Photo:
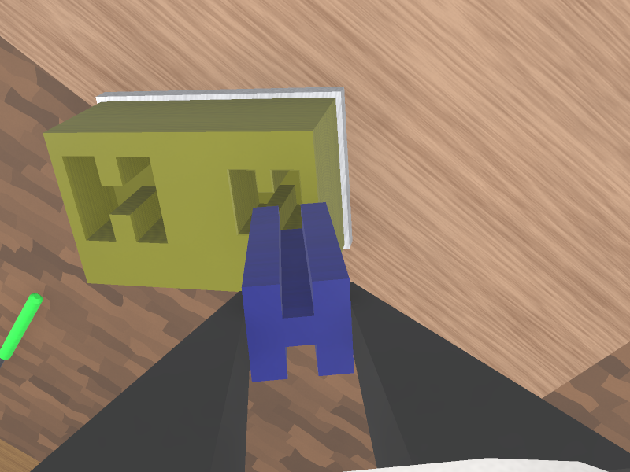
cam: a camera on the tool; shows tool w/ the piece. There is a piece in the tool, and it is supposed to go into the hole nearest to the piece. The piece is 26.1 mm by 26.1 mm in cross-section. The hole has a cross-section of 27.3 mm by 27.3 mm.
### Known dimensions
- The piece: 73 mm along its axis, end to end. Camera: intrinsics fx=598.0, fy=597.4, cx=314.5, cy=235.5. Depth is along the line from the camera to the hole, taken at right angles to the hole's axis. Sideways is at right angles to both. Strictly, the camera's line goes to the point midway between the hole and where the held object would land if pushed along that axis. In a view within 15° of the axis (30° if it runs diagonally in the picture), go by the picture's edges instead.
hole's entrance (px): (266, 204)
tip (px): (292, 239)
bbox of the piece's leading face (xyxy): [253, 202, 329, 275]
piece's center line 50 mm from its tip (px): (296, 294)
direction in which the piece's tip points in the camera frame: [-0.06, -0.31, 0.95]
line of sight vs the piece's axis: 18°
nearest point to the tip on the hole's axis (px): (256, 219)
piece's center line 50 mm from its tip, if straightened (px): (250, 320)
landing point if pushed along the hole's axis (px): (300, 222)

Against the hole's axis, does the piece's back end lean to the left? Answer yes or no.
no

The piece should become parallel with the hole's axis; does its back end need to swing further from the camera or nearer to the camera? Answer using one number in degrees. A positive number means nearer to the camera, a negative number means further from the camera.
-17

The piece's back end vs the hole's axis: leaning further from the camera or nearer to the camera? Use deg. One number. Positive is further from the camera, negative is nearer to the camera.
-17
